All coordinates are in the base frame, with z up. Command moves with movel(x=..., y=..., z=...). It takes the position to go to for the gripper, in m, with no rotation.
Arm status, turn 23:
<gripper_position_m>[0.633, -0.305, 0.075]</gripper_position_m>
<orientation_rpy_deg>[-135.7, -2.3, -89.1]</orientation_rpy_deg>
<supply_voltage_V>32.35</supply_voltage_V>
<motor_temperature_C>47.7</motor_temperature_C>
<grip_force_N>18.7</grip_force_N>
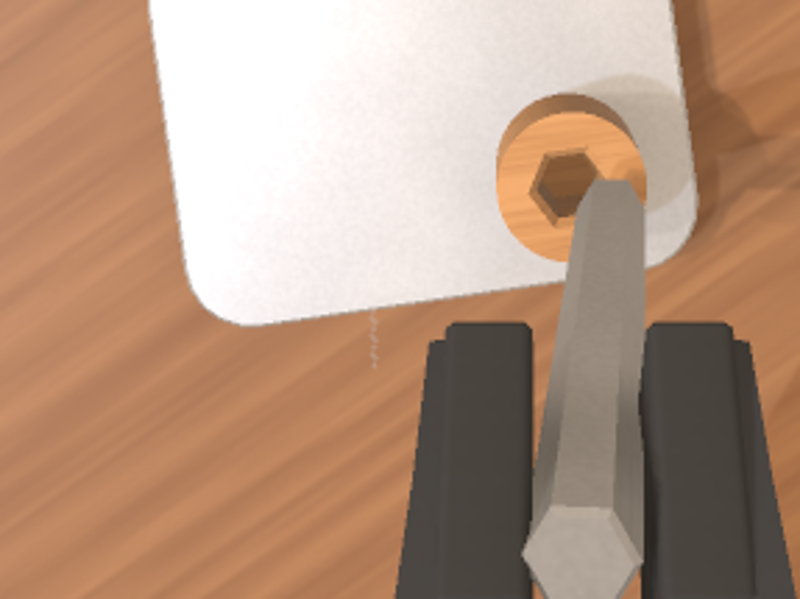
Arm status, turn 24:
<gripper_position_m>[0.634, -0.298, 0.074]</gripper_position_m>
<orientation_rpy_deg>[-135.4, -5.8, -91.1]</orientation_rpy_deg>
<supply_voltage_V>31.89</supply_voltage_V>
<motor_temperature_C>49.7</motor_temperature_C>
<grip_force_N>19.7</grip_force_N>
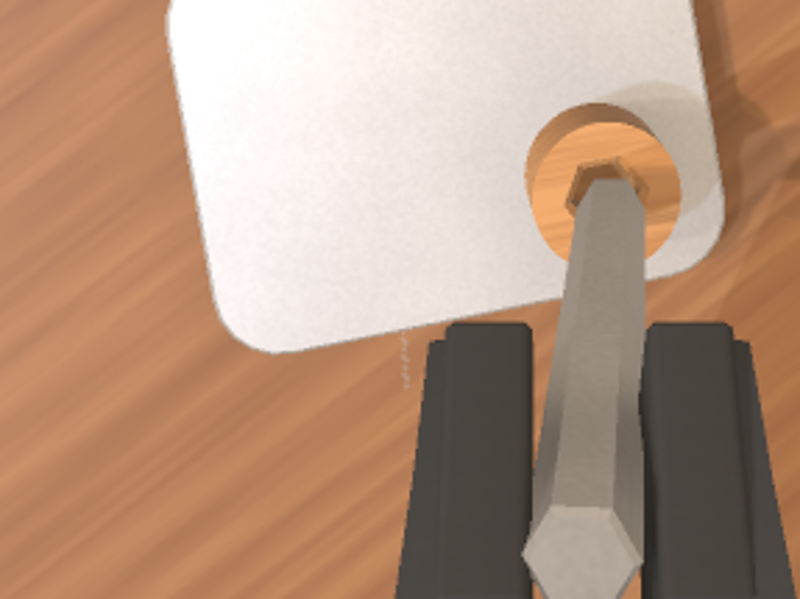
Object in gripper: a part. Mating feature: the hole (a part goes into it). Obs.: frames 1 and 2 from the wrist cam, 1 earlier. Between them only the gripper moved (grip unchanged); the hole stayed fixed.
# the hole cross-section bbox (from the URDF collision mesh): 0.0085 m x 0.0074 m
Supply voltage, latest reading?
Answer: 31.89 V
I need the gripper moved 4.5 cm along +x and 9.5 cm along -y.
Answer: movel(x=0.679, y=-0.393, z=0.074)
